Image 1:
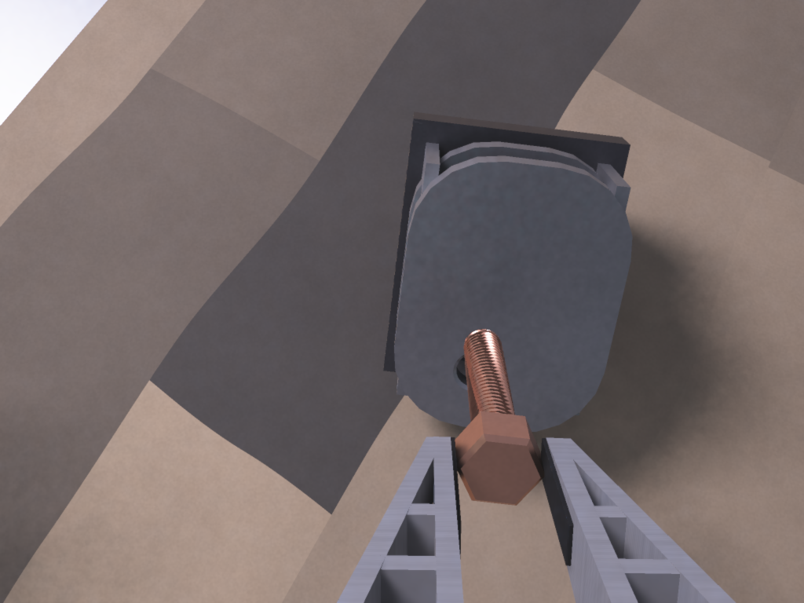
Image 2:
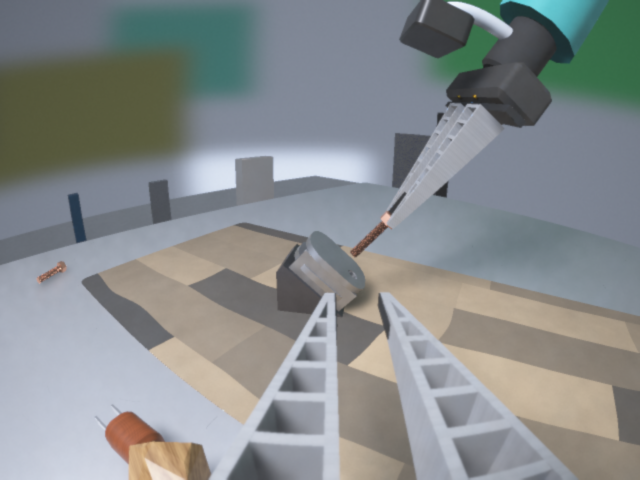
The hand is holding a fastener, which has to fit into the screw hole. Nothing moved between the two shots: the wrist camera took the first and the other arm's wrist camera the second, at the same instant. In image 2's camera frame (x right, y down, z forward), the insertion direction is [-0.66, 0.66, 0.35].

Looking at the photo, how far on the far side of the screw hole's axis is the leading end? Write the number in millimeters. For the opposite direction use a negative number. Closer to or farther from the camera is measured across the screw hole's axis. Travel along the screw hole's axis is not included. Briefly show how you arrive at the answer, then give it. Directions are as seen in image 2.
Image 2: leading end at (352, 254), screw hole at (352, 274)
Image 1: leading end at (482, 345), screw hole at (475, 371)
Let g be the gap along the axis, d the offset away from image 2's camera, and s the offset downward in image 2
s ≈ -12.5 mm
In image 2 it looks 11.2 mm out along the axis: 0.94 g + 0.35 d + 0.01 s = 11.2
In image 1 it looks 2.1 mm across the axis (right is positive): 0.88 d - 0.48 s = 2.1
Solving: g = 13.7 mm, d = -4.4 mm
So: -4.4

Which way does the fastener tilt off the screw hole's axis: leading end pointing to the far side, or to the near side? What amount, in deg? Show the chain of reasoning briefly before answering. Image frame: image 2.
If it were straight, the fastener would be seen about 72° from end-on
It's seen about 72° from end-on
Its rear end leans 72 - 72 = 0°
So: 0°

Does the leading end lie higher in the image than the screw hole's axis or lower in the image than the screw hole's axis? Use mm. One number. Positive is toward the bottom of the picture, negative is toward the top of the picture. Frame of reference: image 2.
-12.5

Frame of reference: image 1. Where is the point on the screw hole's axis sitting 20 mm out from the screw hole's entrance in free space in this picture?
(480, 416)

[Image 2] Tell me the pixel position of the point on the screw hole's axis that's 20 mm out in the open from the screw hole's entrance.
(369, 259)

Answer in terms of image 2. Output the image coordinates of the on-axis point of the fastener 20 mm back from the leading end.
(369, 238)

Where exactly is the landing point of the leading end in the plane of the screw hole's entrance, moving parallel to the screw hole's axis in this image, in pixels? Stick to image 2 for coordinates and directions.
(341, 264)

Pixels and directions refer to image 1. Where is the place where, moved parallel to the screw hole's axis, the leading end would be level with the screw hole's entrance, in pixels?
(478, 318)

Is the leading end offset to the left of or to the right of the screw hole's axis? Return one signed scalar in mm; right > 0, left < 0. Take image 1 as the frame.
2.3

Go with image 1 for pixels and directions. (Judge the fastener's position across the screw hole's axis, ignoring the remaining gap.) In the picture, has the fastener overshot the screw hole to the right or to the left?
It has overshot to the right.
